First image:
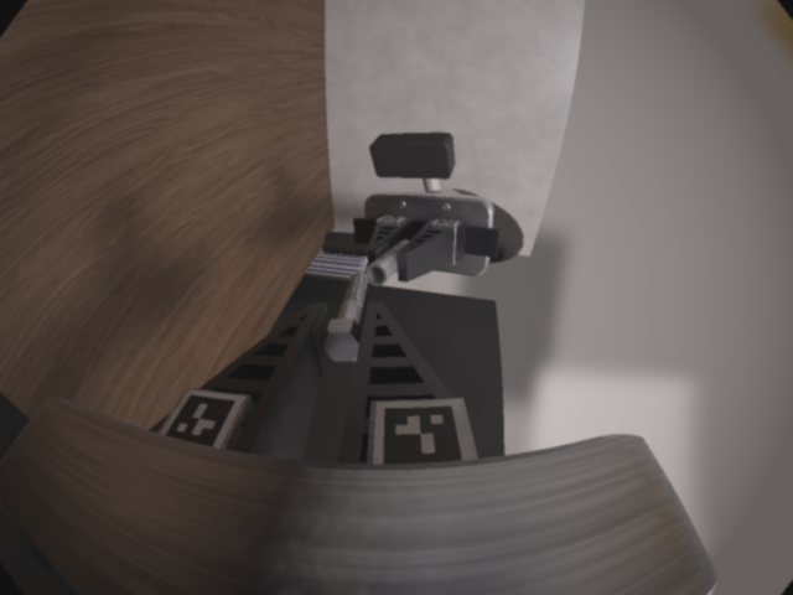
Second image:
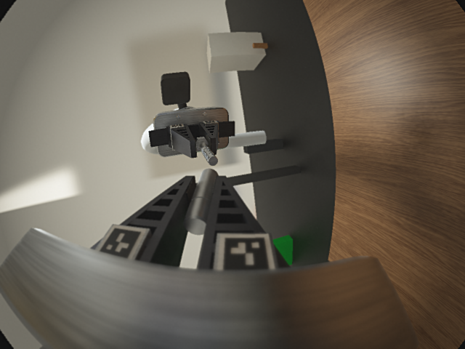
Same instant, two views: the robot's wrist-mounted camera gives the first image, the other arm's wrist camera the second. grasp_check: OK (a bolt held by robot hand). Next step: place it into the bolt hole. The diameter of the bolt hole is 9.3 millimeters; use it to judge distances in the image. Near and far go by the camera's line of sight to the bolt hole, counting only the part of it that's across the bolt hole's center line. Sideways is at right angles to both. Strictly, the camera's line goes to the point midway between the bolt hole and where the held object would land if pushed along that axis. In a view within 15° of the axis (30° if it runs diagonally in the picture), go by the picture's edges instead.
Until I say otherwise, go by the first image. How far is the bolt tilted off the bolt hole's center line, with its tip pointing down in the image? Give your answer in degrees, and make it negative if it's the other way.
-14
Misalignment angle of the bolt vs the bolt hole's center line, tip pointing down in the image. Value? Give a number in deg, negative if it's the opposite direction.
-14
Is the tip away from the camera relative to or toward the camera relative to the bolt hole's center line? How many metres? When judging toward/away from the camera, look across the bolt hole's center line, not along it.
toward, 0.0023 m
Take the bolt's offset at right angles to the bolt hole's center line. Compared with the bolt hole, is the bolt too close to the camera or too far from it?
Too close
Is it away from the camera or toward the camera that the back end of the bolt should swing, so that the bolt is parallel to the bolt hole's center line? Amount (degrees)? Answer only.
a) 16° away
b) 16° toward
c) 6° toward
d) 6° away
a
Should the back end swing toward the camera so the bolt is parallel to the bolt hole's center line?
no
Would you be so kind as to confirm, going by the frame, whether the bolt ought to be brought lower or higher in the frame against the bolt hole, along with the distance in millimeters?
Lower, 3.4 mm
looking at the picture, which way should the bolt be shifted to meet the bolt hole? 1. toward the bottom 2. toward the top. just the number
1
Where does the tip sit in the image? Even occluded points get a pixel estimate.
[359, 280]
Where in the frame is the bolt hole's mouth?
[375, 275]
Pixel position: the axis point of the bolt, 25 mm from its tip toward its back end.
[352, 305]
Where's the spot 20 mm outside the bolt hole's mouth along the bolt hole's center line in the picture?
[357, 291]
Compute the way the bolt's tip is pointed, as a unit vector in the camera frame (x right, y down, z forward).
[-0.02, -0.45, 0.89]
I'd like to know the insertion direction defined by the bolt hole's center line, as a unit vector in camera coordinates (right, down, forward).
[0.34, -0.43, 0.84]
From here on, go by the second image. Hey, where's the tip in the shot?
[213, 161]
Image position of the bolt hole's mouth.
[209, 176]
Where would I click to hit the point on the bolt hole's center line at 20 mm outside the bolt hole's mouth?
[213, 164]
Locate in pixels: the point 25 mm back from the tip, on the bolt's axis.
[206, 151]
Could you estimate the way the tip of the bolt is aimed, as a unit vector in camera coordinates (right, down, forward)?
[0.36, 0.43, -0.83]
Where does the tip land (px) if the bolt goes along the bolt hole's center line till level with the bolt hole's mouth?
[210, 171]
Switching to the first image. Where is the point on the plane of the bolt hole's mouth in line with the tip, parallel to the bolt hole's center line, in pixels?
[374, 267]
